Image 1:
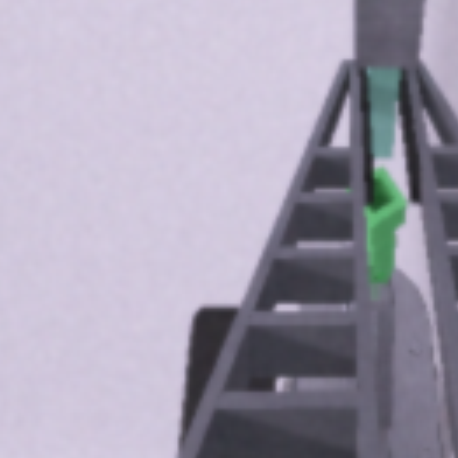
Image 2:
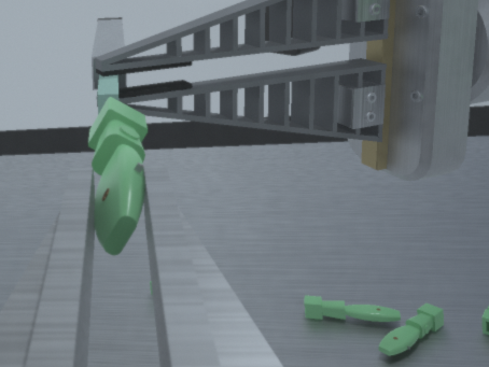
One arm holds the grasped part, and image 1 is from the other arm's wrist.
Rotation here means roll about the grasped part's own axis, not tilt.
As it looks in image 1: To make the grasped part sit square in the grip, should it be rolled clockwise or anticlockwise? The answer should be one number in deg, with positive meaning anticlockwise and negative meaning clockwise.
-31
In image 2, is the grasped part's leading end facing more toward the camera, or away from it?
away
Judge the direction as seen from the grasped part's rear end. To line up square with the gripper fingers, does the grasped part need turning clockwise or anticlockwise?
anticlockwise
